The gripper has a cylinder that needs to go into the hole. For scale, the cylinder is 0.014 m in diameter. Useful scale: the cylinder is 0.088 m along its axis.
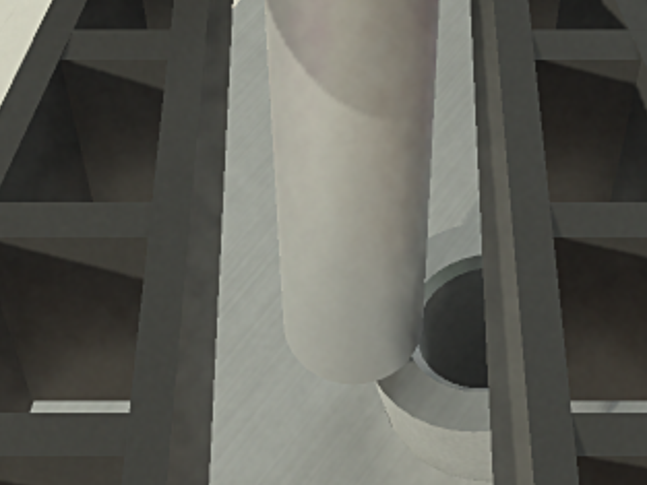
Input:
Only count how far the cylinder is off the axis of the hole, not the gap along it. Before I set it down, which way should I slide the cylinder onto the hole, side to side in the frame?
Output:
Right
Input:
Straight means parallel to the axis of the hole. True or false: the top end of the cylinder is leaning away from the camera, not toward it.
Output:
False
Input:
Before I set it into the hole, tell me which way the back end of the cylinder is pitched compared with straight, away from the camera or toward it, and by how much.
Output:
Toward the camera by 8.9°
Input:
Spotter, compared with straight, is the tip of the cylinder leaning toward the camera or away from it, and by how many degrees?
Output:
Away from the camera, 8.9°
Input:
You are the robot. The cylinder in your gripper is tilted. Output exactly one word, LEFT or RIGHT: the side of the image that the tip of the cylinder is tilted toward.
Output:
LEFT
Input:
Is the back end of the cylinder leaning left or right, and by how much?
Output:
Right, 11.1°
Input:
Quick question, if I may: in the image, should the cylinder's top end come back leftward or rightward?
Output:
It should come back 11.1° leftward.
